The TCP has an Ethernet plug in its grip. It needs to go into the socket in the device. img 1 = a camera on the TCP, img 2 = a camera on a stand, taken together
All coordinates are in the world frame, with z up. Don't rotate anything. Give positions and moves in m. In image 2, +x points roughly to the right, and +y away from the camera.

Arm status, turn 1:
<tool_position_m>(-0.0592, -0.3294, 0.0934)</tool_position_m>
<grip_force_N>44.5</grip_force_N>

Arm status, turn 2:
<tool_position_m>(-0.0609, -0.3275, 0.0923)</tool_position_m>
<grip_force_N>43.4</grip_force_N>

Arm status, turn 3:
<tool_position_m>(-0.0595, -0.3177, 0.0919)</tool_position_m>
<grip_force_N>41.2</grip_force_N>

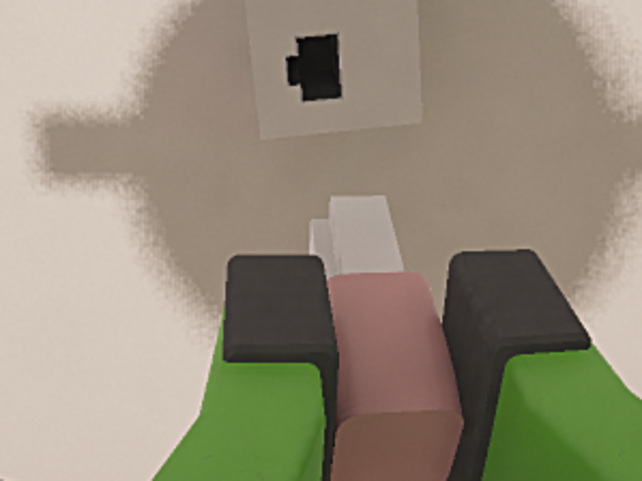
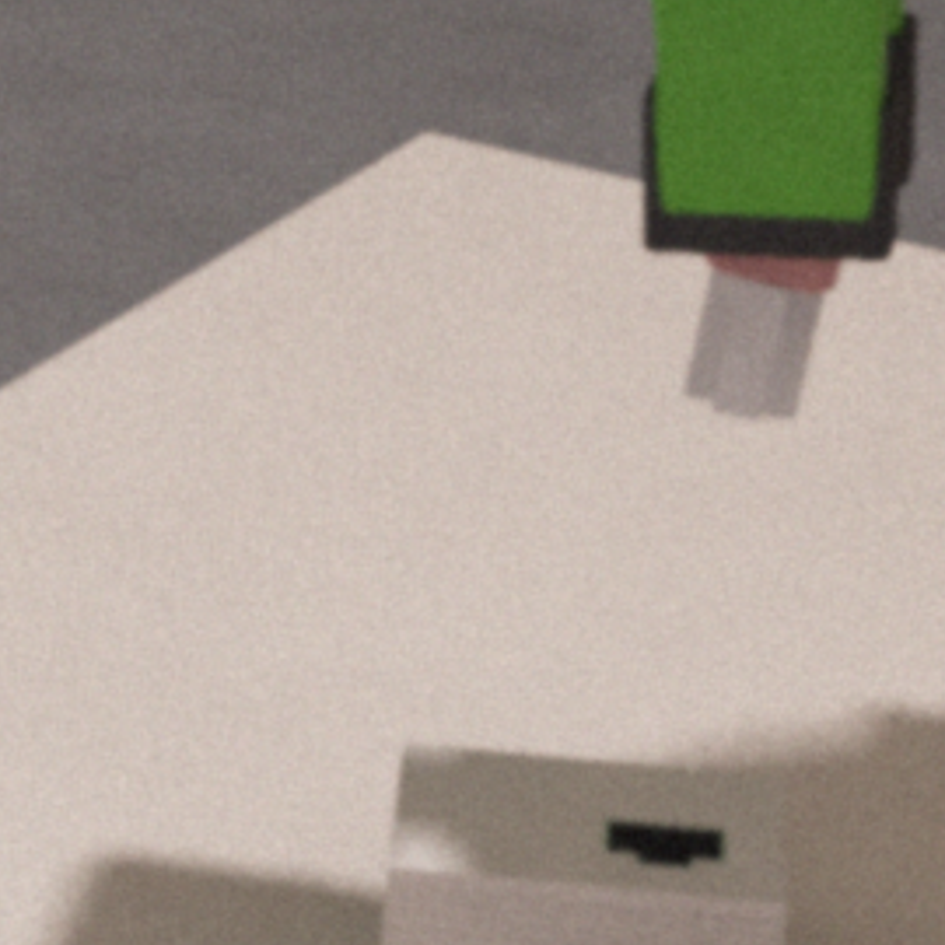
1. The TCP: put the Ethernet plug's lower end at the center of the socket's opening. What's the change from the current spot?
(-0.0032, 0.0002, -0.0514)
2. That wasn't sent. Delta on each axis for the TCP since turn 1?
(-0.0003, 0.0117, -0.0015)
